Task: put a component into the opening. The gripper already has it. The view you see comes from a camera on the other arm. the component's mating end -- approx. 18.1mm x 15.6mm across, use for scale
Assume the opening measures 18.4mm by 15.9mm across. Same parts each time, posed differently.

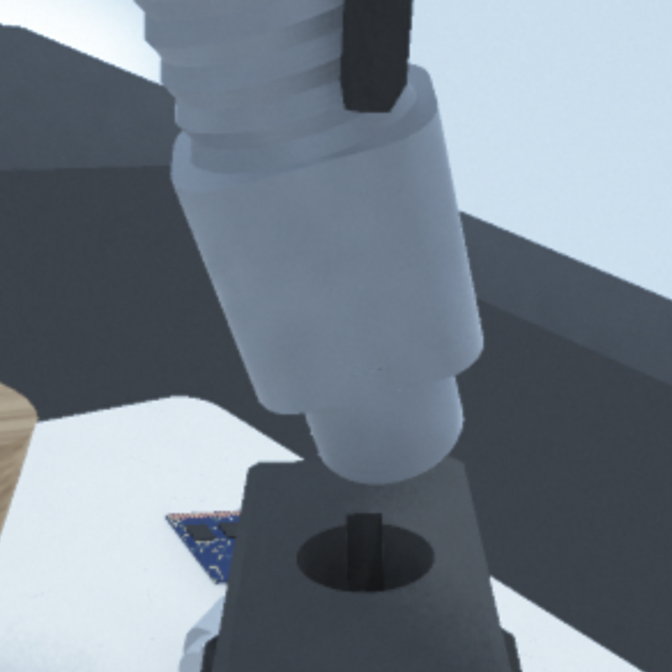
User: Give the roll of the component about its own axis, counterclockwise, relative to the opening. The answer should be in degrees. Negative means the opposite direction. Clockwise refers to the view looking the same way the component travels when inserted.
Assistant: 1
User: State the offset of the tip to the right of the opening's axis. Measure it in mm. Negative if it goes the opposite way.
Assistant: 3
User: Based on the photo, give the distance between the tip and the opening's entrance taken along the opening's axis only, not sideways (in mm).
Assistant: 16

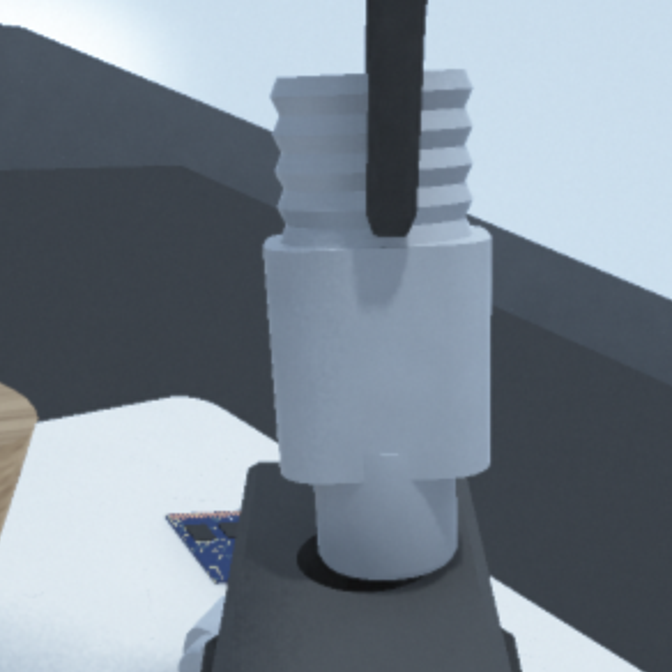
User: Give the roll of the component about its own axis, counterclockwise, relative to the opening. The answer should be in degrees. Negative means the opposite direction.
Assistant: 0
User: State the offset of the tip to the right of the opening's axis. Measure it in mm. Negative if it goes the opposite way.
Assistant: 3
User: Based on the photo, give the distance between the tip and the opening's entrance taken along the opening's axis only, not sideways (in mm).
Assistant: 1
